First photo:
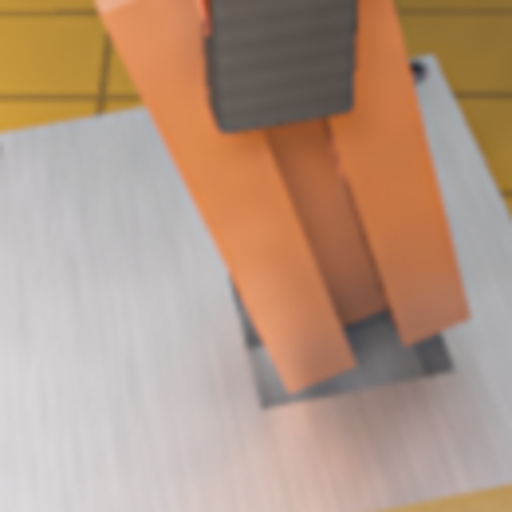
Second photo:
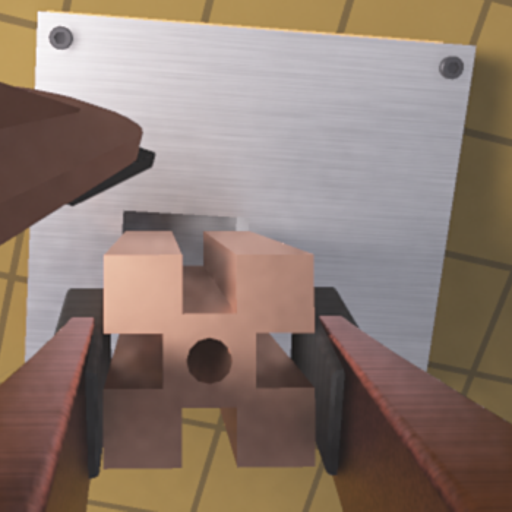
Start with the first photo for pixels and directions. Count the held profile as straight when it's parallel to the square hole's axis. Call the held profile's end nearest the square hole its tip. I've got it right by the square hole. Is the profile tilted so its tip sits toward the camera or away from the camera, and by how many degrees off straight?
Tip away from the camera, 4°

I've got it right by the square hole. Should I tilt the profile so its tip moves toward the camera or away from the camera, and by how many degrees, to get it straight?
Tip toward the camera, 4°

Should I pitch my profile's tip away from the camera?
No.

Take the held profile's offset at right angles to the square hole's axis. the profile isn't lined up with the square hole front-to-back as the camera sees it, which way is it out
back, away from the camera

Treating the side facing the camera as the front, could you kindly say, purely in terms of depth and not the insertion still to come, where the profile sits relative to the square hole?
Behind it

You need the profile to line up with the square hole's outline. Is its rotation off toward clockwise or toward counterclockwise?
It's off toward counterclockwise.

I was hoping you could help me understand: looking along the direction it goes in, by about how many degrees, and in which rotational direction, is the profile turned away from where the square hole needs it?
4° counterclockwise

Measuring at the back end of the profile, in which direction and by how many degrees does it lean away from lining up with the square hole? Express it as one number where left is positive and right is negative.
+12°

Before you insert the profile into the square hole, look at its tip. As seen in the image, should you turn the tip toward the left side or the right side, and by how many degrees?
The left side, 12 degrees

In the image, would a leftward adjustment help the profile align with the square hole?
Yes
